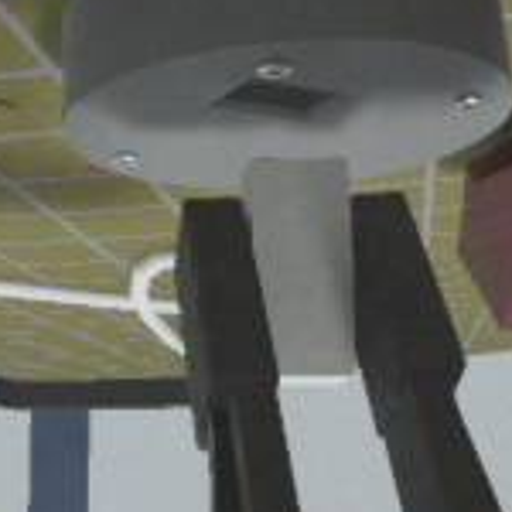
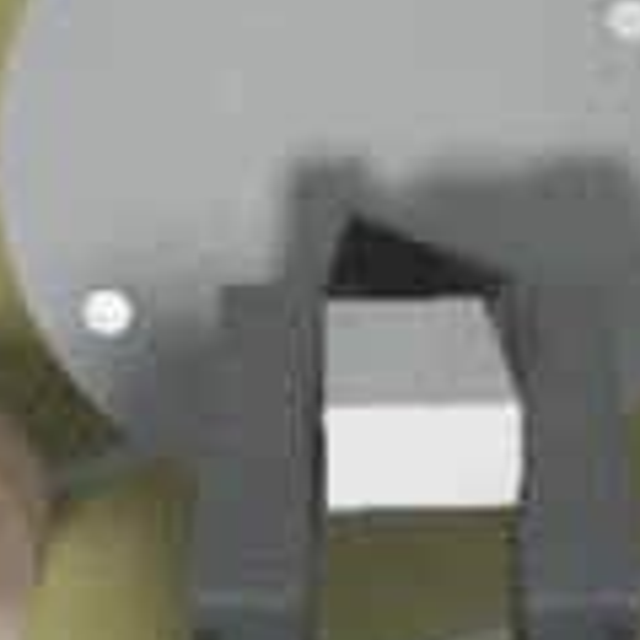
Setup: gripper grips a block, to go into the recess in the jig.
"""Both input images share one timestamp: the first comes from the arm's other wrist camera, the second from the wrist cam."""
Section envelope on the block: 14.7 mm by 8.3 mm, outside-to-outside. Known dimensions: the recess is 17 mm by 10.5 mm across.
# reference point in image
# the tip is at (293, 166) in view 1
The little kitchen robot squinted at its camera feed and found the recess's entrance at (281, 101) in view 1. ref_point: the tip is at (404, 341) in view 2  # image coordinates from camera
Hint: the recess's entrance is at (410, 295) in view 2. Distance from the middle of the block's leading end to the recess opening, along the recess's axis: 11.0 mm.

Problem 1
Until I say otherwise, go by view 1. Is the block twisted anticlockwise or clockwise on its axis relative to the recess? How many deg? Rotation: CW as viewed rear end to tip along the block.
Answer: 22 degrees anticlockwise
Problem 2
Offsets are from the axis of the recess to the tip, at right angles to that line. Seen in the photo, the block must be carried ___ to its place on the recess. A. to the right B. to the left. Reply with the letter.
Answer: B
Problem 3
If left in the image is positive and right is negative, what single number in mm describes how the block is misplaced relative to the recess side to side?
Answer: -1.2 mm
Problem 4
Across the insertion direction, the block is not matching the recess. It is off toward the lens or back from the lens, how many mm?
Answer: Toward the lens, 1.5 mm.
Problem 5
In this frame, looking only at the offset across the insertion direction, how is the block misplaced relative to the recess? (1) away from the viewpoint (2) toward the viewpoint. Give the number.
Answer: 2
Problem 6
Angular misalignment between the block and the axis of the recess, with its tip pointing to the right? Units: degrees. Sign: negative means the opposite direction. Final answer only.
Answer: 2
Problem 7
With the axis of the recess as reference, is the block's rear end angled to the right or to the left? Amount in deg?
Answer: 2 degrees left
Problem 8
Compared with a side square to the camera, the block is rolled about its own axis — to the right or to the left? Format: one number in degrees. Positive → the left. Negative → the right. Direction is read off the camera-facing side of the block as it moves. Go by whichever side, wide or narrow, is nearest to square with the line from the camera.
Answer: -14
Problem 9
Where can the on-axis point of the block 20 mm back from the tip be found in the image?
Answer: (296, 298)
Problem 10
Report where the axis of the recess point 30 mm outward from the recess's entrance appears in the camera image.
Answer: (292, 294)
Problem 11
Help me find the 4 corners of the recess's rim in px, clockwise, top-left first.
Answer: (217, 104), (253, 82), (345, 97), (306, 118)
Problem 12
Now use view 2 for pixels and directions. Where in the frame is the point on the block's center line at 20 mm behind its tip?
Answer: (415, 408)
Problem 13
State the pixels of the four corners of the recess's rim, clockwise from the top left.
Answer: (351, 218), (507, 278), (468, 370), (313, 312)
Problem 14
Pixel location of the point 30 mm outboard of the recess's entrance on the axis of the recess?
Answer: (417, 382)
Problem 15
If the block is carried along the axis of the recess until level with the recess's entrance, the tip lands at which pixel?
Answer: (402, 312)
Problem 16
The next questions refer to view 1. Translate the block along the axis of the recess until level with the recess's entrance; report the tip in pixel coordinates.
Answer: (289, 97)
